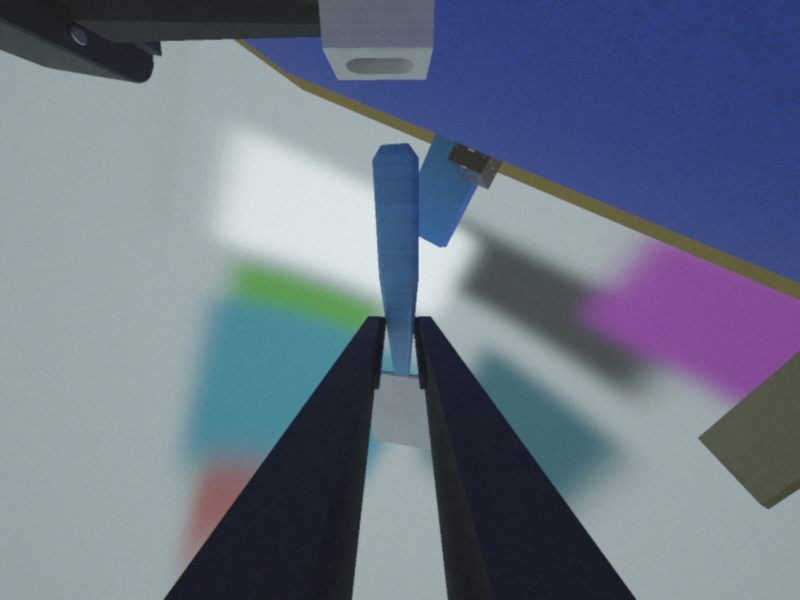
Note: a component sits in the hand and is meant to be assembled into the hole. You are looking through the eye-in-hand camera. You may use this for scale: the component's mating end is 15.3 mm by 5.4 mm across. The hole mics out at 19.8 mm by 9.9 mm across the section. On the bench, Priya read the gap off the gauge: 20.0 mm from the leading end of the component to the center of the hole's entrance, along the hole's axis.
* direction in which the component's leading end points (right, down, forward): [-0.03, -0.93, -0.36]

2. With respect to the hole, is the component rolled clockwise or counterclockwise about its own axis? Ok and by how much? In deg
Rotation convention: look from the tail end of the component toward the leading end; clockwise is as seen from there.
counterclockwise, 14°

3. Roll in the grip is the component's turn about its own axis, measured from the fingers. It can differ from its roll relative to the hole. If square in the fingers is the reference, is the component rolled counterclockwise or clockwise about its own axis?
counterclockwise

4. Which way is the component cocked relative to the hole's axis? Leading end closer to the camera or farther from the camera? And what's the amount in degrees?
closer, 1°

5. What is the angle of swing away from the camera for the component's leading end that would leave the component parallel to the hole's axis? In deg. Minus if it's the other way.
1
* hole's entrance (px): [380, 66]
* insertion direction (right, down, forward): [-0.01, -0.94, -0.33]

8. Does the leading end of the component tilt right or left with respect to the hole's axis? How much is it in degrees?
left, 1°

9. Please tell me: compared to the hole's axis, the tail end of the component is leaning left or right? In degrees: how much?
right, 1°

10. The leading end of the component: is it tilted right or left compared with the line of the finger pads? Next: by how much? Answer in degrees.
left, 2°
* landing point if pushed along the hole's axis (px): [393, 66]
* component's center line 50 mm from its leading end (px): [399, 294]
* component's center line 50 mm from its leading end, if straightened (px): [396, 295]
